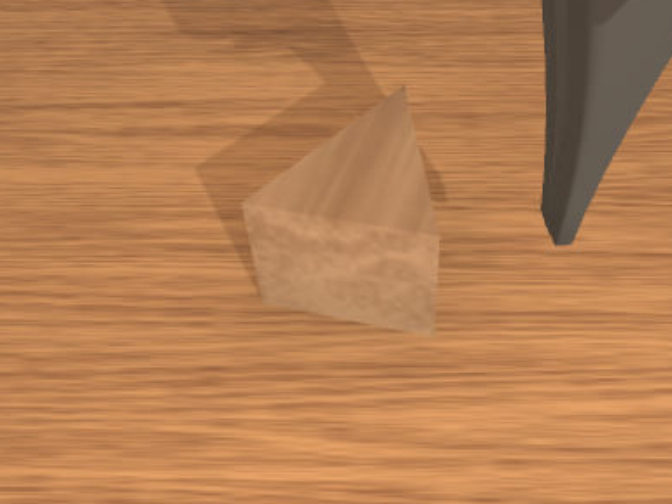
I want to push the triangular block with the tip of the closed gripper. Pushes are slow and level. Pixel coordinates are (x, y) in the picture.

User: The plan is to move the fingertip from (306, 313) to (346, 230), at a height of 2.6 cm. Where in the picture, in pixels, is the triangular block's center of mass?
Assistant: (365, 220)

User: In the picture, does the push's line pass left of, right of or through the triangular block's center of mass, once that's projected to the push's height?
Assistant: Through it

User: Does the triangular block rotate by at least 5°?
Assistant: No.
